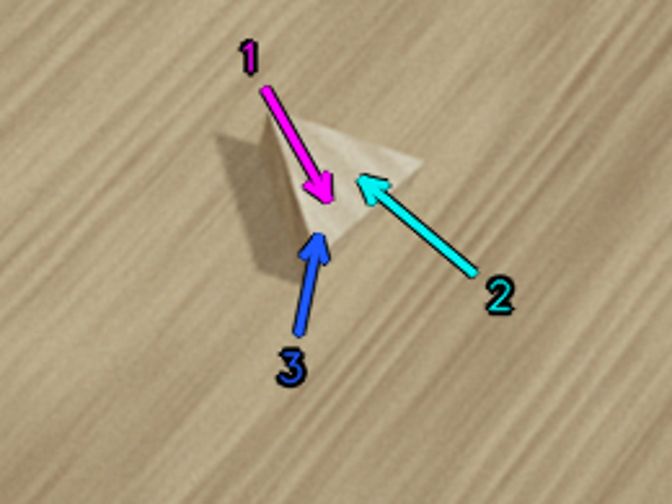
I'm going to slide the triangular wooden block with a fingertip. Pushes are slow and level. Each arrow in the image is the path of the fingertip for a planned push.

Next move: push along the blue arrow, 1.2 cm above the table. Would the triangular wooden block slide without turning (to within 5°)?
Yes.
